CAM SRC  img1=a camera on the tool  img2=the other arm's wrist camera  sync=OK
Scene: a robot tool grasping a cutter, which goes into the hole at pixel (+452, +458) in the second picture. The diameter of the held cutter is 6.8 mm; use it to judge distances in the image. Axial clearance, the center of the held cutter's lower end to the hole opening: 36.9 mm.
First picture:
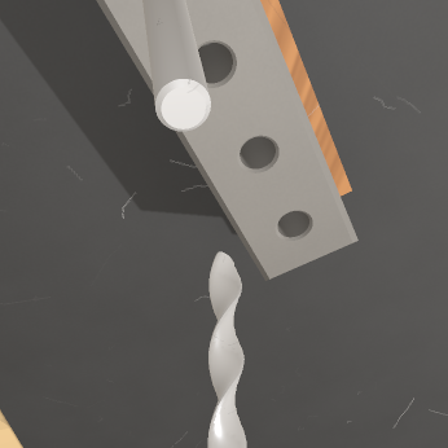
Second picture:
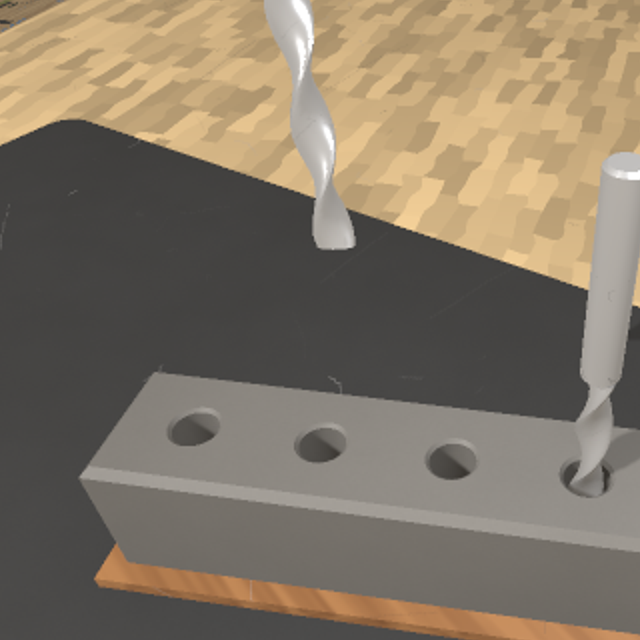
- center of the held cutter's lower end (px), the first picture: (225, 261)
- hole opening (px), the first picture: (212, 64)
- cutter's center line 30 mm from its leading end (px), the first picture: (226, 391)
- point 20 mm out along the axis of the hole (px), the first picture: (225, 108)
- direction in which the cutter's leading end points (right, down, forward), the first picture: [0.00, -0.84, 0.54]
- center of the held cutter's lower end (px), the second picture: (336, 246)
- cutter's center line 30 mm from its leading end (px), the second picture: (298, 57)
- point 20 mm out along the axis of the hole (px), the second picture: (448, 382)
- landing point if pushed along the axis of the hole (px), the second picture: (361, 399)
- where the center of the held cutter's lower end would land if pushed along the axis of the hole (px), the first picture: (205, 164)
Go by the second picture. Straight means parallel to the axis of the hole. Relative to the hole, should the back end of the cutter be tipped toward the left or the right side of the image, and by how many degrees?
Toward the right side, 2.7 degrees
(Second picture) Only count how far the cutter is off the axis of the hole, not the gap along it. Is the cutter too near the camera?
No
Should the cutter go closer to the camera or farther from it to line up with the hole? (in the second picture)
Closer
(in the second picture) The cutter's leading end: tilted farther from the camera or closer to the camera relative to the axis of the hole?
closer
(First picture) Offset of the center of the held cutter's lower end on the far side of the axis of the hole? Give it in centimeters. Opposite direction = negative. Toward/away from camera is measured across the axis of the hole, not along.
2.40
